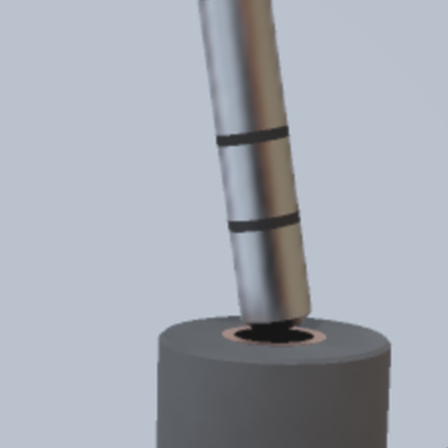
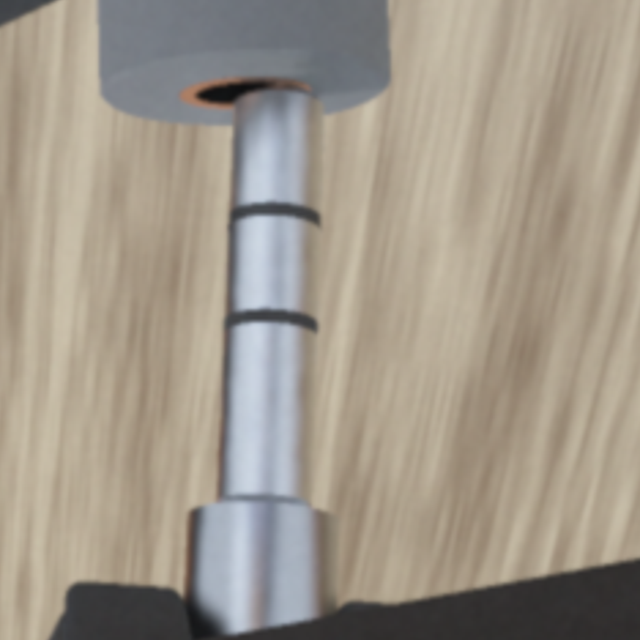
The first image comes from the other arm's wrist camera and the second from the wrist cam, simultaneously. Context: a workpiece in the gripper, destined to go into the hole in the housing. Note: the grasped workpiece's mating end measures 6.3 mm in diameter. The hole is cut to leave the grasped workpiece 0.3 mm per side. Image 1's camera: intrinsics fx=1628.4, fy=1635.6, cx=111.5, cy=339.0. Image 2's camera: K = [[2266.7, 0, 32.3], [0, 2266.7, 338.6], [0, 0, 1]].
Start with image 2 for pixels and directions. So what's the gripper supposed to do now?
Swing the workpiece's tail end 4 deg to the right and 8 deg away from the viewer, pivoting on its tip. Move the workpiece 2.4 mm to the left and 0.8 mm away from the viewer. Then slide it straight in.
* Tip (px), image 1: [277, 325]
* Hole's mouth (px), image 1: [274, 335]
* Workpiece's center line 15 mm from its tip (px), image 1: [255, 157]
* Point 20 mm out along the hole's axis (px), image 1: [281, 105]
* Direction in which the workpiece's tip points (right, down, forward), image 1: [0.15, 0.97, 0.18]
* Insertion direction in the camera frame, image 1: [-0.01, 0.98, 0.20]
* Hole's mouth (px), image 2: [244, 92]
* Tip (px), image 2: [279, 95]
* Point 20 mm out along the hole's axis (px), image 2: [254, 376]
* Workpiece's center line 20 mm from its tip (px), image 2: [268, 371]
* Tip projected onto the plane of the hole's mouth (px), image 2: [279, 88]
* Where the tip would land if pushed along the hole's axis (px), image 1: [277, 330]
